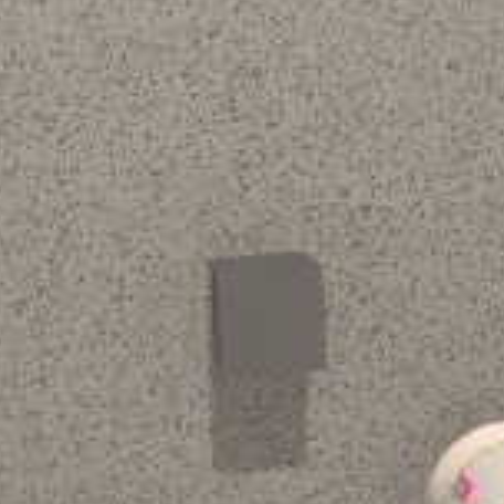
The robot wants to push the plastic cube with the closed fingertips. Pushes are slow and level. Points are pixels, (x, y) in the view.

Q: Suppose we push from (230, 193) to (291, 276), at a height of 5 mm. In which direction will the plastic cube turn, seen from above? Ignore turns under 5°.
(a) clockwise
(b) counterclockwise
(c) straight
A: a
